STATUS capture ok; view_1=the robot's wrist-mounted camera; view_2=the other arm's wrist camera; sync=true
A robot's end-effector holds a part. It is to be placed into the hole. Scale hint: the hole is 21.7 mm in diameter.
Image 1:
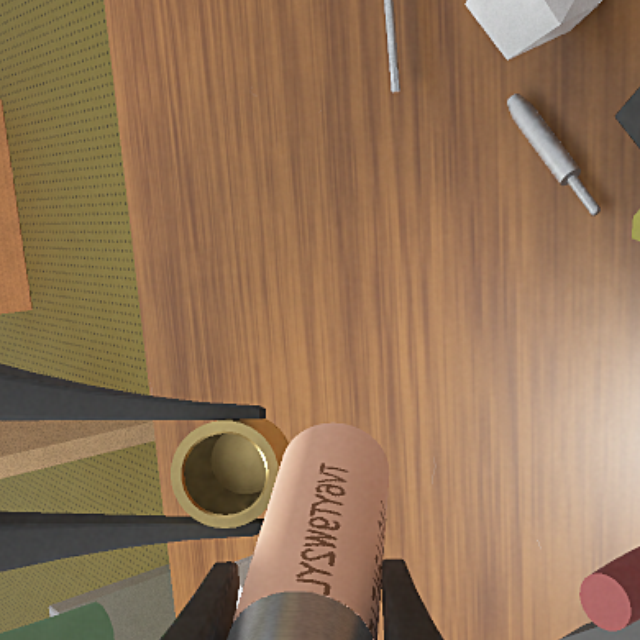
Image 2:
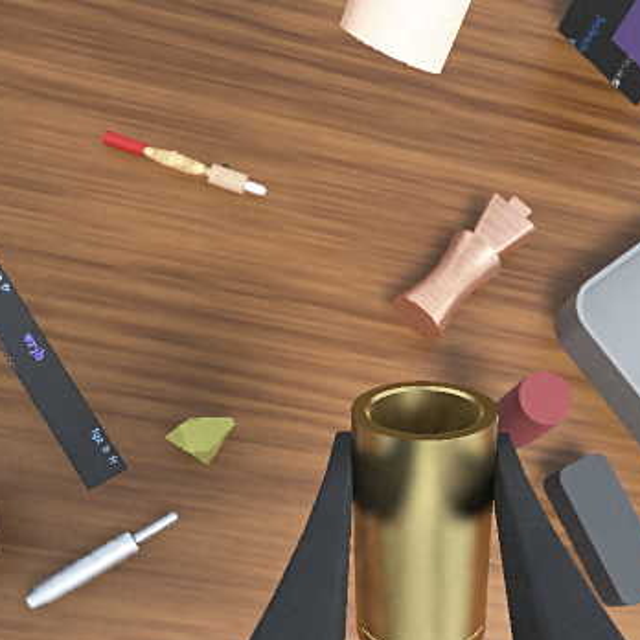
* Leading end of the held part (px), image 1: (335, 470)
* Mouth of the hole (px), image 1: (224, 474)
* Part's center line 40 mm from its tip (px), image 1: (312, 596)
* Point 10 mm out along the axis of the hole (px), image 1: (219, 478)
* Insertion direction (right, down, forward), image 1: [-0.02, -0.03, 1.00]
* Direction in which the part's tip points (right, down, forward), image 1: [0.06, -0.42, 0.90]
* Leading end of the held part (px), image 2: (390, 50)
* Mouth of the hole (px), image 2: (424, 408)
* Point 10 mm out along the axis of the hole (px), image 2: (425, 359)
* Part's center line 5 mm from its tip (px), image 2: (400, 24)
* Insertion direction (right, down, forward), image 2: [0.00, 0.90, 0.44]
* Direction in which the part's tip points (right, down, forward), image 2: [-0.40, 0.79, 0.47]
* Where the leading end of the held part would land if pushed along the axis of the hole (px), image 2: (390, 354)
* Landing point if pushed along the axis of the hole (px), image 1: (339, 448)
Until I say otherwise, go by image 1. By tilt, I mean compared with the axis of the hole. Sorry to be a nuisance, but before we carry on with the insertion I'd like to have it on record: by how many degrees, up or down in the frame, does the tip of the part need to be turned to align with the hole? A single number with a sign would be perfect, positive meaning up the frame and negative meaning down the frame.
-23°
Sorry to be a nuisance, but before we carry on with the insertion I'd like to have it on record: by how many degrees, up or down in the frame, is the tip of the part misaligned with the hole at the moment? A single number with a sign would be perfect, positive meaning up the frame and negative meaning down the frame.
+23°
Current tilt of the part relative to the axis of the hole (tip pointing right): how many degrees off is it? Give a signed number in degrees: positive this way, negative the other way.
4
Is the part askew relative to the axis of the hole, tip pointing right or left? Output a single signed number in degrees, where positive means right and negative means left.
4
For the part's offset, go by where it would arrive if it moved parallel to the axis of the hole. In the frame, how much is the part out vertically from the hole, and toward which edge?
7 mm, toward the top edge
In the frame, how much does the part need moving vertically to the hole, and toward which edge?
7 mm, toward the bottom edge
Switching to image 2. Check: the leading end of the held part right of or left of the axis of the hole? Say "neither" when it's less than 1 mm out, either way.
Left
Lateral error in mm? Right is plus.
-7 mm
